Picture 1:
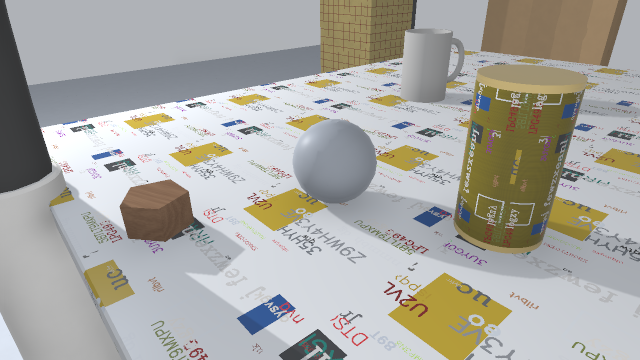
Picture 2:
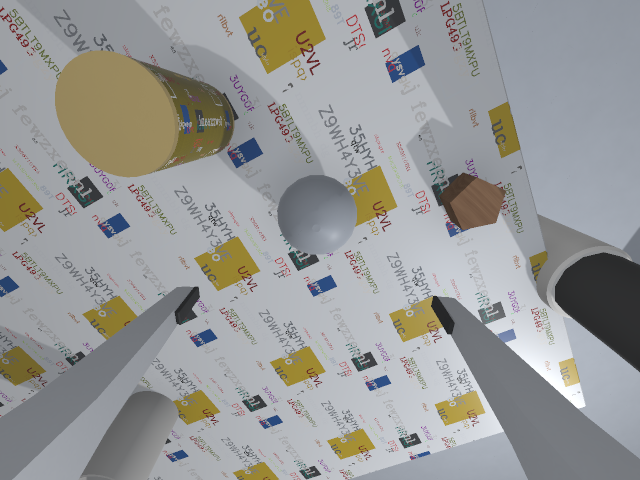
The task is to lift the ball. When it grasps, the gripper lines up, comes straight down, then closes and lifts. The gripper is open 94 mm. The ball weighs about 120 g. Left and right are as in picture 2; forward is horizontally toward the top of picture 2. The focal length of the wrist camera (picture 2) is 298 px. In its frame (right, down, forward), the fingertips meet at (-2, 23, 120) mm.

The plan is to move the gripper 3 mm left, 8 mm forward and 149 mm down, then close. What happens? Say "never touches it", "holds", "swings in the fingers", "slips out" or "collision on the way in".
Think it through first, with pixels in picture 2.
Open fingertips: (260, 191) and (370, 196)
Their height above the table: 50 mm
Way in: clear.
The fingers overlap it by 17 mm from their tips.
They meet a corner or a slope.
That's too steep for friction to hold.
Answer: slips out
